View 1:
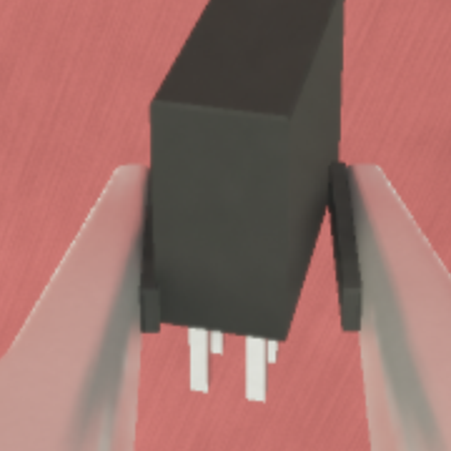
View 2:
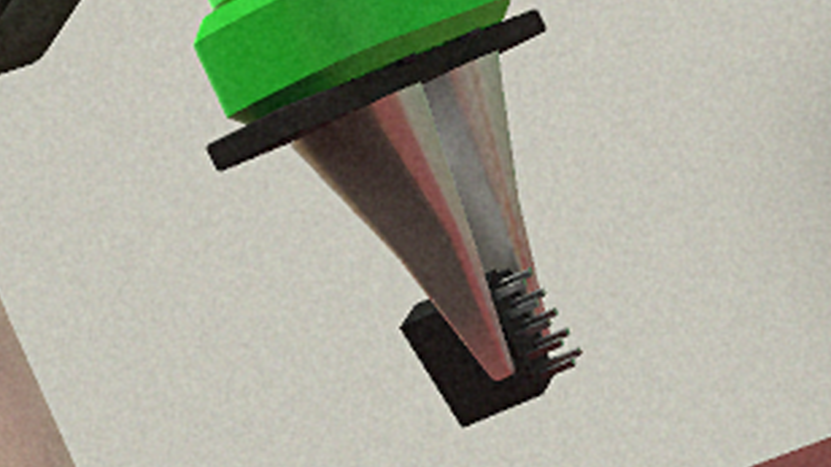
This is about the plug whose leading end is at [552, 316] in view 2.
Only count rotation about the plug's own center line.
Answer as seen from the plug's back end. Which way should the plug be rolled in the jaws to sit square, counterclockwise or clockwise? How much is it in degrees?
Counterclockwise, 14 degrees

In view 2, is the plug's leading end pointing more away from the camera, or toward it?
Toward

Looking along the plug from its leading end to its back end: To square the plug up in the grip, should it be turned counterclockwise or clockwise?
Clockwise

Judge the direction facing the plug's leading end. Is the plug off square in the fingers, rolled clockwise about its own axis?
No
